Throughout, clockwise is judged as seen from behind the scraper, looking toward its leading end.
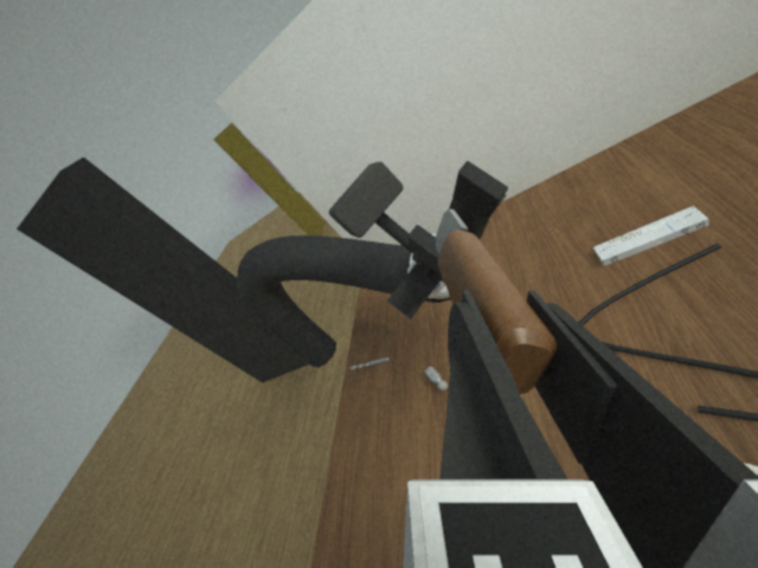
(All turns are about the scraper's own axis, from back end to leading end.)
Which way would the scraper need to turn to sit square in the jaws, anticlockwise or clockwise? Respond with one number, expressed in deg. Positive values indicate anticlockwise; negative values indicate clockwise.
14

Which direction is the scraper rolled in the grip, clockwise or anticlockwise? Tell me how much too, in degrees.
14° clockwise
